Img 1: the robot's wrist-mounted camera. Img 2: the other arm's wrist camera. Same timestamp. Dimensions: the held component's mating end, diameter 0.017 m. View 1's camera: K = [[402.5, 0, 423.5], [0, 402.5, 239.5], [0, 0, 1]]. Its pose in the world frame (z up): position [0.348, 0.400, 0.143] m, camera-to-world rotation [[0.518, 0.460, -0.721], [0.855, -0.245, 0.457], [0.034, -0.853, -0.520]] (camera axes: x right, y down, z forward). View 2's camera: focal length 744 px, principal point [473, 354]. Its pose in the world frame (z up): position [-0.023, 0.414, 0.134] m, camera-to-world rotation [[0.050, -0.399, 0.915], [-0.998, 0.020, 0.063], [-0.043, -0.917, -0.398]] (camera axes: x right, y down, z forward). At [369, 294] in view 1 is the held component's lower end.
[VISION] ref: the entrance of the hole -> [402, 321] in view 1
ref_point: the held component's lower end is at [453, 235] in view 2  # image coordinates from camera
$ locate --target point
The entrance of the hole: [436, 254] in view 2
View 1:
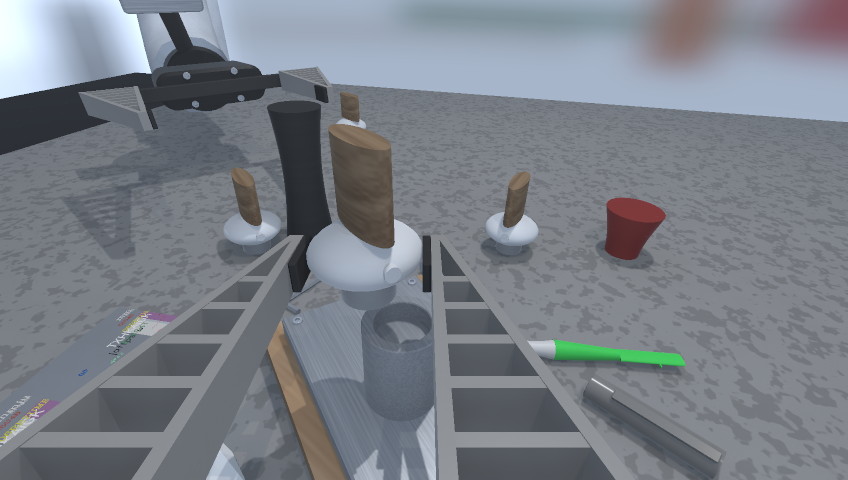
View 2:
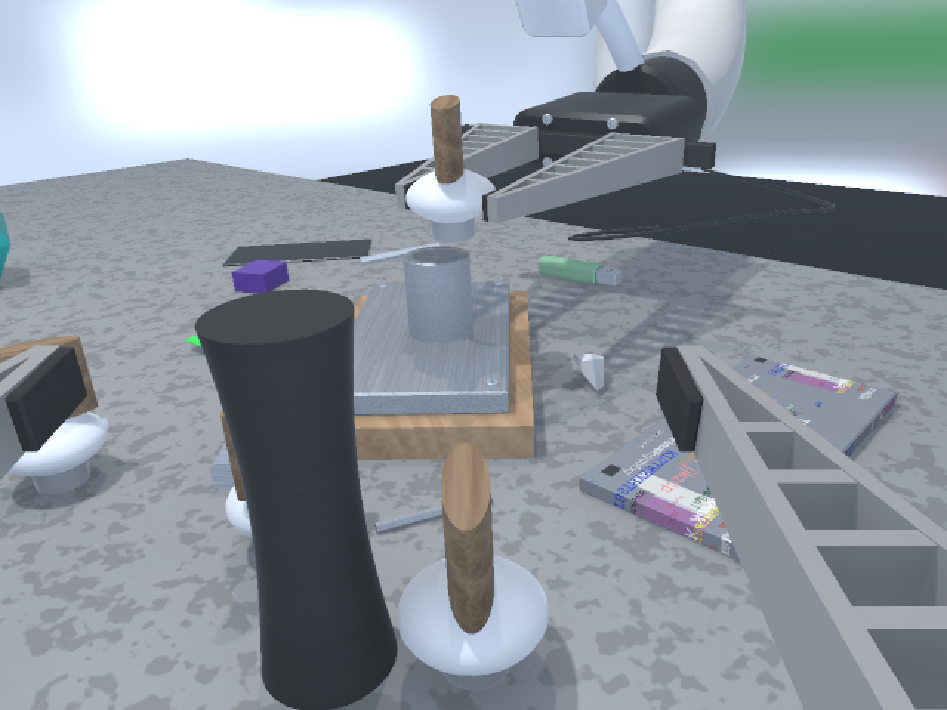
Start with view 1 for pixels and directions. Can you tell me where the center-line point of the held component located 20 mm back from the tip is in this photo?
[364, 237]

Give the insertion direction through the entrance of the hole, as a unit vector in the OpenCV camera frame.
[-0.03, 0.85, 0.52]

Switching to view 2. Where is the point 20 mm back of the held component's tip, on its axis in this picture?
[450, 183]

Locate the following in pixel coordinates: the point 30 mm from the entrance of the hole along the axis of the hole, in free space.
[431, 178]

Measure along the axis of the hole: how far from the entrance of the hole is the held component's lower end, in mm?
9.3 mm

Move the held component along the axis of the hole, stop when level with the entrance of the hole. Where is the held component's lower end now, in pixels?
[455, 259]

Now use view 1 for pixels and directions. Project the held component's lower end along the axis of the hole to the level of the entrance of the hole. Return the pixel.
[370, 316]

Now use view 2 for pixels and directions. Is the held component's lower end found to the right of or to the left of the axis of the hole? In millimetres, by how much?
right, 7.3 mm

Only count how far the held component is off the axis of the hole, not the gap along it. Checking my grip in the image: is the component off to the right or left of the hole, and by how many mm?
Right, 7.3 mm

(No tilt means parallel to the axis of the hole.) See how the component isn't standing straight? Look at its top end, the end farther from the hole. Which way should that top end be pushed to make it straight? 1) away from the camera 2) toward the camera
1

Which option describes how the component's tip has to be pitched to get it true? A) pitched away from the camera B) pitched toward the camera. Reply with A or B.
B

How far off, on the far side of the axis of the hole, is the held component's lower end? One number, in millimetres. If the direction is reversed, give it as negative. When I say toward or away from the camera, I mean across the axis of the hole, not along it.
-7.6

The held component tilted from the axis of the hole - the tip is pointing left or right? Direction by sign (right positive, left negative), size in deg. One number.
1

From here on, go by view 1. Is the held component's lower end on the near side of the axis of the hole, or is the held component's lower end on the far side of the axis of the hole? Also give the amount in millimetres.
far side, 2.7 mm

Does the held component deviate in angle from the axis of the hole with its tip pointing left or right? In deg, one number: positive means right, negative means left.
2

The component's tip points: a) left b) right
b
